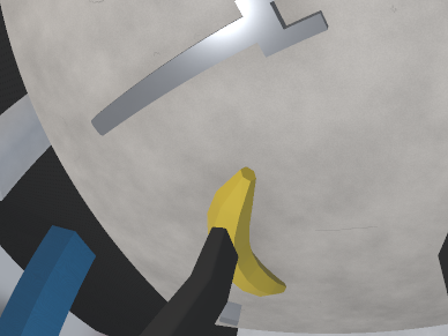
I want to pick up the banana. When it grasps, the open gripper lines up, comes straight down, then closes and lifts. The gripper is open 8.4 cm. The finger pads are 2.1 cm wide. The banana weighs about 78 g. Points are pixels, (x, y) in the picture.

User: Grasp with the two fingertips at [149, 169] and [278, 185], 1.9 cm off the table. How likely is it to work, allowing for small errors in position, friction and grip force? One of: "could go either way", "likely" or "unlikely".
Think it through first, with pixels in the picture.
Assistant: Way in: clear.
Between the pads: nothing. They close 0.5 cm short of it.
Answer: unlikely
